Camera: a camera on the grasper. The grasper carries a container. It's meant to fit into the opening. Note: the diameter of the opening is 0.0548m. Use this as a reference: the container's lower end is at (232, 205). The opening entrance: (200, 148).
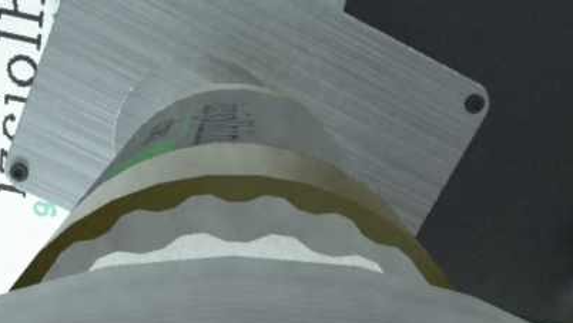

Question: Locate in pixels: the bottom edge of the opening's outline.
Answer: (201, 233)
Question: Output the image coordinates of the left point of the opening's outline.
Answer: (113, 148)
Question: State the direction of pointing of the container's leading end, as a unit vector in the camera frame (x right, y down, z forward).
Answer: [0.00, -0.40, 0.92]
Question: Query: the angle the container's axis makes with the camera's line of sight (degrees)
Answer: 13 degrees
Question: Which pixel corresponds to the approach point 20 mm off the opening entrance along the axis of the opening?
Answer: (197, 160)
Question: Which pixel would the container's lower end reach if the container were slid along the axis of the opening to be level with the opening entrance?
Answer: (233, 140)
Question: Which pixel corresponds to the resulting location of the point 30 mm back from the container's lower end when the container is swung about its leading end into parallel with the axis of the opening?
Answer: (231, 246)
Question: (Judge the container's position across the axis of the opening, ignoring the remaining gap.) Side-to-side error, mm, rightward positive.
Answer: 10.6 mm
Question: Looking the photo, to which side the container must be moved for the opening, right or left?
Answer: Left
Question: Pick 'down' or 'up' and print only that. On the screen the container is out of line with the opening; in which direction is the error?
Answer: up
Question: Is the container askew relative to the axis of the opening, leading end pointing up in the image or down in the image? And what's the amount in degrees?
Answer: 0 degrees
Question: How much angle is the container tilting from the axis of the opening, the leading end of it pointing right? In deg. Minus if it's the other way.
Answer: 0
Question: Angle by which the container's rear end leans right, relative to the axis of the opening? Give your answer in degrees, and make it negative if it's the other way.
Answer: 0
